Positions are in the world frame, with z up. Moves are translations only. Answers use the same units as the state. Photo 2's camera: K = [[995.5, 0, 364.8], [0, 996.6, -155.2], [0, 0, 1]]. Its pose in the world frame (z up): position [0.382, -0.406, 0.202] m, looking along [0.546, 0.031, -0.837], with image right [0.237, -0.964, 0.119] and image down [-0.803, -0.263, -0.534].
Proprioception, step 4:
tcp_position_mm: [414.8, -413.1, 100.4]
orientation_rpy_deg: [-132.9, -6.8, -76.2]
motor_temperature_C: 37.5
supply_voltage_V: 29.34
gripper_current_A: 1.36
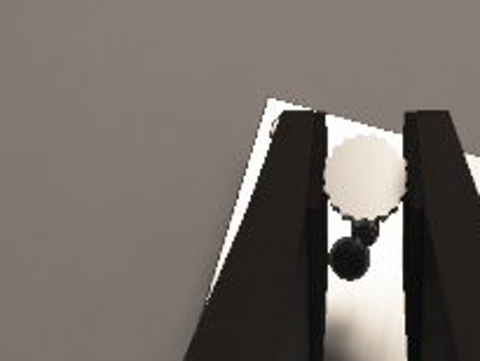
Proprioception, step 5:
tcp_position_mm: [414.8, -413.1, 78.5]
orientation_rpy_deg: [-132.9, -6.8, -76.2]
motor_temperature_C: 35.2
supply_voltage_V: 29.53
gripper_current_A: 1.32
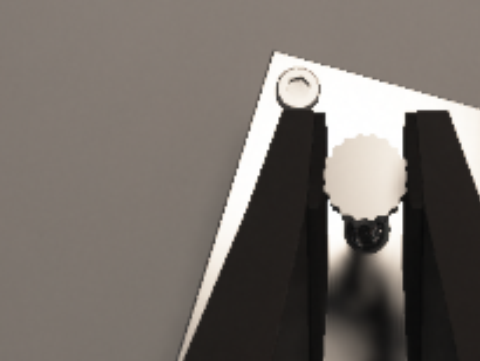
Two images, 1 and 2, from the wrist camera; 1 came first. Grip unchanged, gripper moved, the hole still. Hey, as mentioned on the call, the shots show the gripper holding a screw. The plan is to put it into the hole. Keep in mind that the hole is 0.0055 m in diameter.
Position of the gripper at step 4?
[414.8, -413.1, 100.4]
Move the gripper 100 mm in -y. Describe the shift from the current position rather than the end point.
[0.0, -100.0, 0.0]
